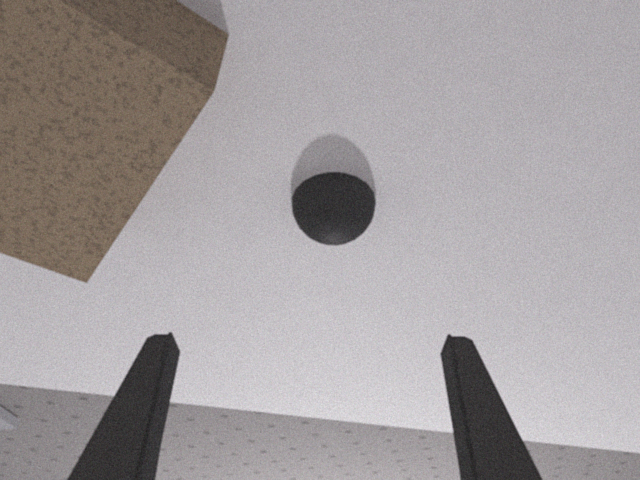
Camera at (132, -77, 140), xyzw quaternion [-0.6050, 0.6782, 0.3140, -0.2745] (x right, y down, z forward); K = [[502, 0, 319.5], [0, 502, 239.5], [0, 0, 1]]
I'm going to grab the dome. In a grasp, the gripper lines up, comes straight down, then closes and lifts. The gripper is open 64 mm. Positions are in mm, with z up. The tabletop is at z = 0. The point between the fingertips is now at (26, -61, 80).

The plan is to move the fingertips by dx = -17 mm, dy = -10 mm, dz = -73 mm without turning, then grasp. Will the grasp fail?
Yes.

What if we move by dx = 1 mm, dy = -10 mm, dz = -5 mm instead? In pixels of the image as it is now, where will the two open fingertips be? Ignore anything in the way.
(219, 318) and (483, 320)
